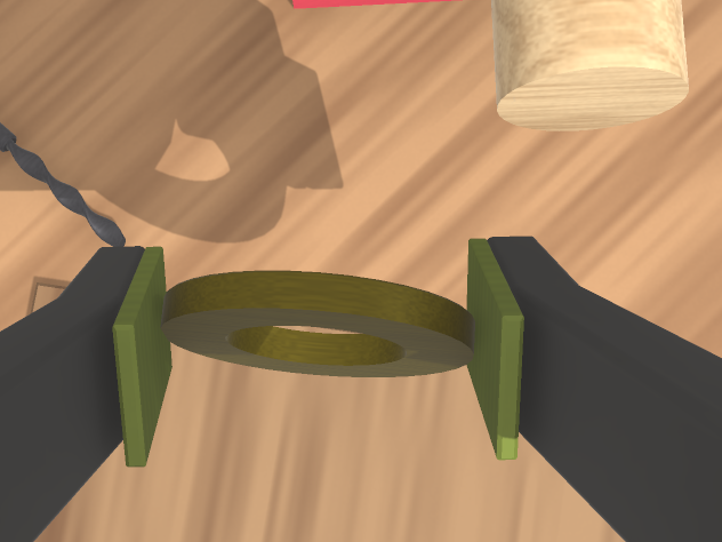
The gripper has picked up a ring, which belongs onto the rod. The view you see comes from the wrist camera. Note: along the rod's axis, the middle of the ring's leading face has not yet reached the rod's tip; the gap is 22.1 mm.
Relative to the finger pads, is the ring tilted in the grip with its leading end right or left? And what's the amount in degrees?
6° right
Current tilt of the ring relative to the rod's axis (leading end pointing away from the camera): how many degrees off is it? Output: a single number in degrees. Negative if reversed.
5
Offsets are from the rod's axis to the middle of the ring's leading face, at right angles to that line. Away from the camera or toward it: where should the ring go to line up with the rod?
Toward it
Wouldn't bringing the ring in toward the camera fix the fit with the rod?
Yes
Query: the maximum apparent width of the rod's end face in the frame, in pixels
192
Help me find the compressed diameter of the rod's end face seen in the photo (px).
60
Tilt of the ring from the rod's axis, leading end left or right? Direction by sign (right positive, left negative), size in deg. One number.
5
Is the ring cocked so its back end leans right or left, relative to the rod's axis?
Left
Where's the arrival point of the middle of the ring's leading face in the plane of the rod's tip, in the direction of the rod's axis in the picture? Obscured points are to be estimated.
(315, 156)
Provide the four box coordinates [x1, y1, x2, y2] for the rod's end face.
[497, 66, 687, 131]
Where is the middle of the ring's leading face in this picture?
(318, 313)
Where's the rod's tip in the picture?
(590, 101)
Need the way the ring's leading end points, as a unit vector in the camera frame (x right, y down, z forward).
[0.09, -0.97, 0.25]
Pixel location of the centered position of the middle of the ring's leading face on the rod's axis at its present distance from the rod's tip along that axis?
(603, 281)
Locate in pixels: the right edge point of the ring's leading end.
(475, 321)
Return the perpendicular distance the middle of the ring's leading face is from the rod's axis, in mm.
39
